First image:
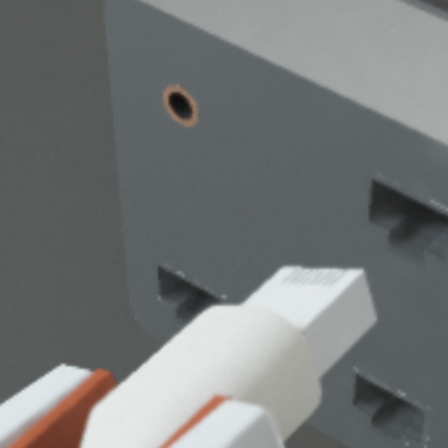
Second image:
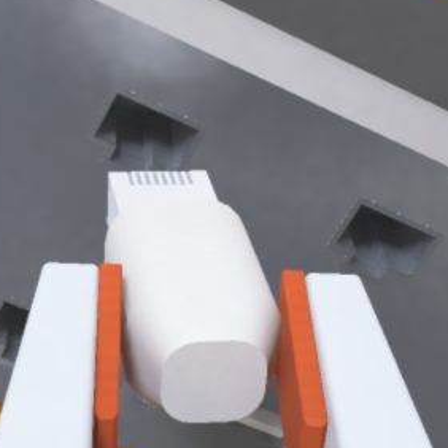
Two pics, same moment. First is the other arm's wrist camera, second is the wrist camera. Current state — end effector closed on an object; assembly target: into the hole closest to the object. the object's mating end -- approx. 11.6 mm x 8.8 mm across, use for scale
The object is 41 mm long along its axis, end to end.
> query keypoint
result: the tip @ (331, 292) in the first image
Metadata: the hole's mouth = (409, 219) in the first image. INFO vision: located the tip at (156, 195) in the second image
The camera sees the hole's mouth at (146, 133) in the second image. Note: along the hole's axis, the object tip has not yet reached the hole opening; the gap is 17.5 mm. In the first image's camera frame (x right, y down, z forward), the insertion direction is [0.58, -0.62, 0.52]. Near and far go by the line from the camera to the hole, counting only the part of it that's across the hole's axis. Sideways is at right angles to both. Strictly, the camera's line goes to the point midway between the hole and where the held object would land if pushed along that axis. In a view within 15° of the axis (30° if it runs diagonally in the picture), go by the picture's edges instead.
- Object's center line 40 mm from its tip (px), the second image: (211, 374)
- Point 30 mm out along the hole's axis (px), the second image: (153, 254)
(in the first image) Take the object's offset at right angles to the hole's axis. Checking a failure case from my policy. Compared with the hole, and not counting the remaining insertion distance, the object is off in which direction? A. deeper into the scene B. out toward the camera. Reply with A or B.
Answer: B
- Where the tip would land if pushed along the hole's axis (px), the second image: (151, 129)
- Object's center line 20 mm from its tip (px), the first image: (236, 382)
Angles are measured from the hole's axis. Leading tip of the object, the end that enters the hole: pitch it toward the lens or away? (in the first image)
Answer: Toward the lens
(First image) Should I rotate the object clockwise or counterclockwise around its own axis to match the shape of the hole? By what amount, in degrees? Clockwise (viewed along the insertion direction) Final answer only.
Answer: Clockwise, 24 deg
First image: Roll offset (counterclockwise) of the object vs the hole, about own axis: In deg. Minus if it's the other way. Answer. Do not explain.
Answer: +24
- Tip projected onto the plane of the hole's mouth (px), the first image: (412, 215)
